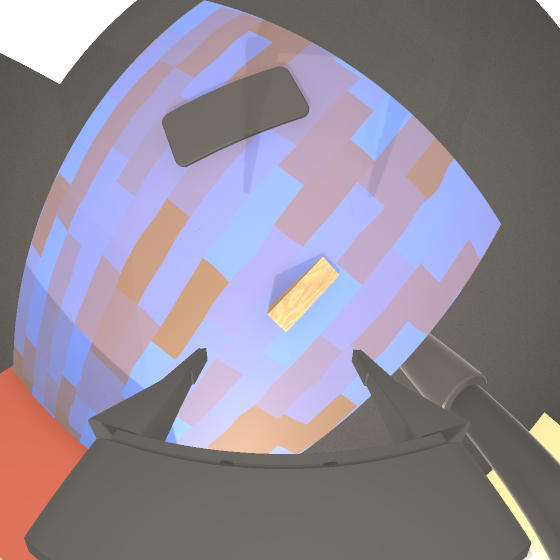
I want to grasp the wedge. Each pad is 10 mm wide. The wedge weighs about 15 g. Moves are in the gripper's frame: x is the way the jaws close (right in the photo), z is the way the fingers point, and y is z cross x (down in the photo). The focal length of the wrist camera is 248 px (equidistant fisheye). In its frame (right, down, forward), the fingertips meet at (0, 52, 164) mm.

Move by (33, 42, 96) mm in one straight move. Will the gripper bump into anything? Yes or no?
Yes

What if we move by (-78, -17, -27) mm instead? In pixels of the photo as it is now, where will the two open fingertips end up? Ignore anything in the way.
(93, 338) and (232, 352)
